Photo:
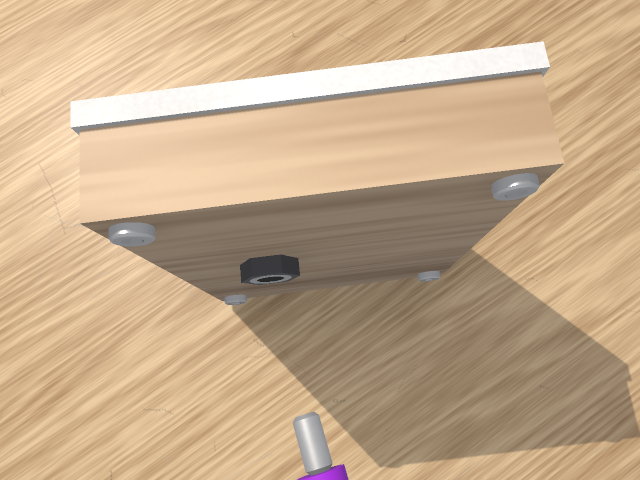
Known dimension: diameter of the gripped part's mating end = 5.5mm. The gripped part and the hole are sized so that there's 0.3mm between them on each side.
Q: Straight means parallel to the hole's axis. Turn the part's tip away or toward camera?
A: toward
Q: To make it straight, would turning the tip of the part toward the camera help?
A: Yes
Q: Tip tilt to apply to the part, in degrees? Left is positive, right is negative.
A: -10°
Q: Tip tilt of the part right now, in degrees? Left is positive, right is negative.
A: +10°
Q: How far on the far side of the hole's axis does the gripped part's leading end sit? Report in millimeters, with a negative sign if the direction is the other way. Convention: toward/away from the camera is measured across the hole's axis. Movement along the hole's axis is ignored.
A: -4
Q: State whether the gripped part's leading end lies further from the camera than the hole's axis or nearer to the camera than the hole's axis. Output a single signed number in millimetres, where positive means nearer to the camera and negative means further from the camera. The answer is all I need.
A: 4
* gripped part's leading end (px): x=304, y=414
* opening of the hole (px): x=270, y=279
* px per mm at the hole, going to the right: 4.5
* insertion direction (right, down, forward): [-0.12, -0.96, 0.24]
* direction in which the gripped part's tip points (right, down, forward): [-0.29, -0.90, 0.34]
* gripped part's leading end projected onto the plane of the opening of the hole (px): x=290, y=273
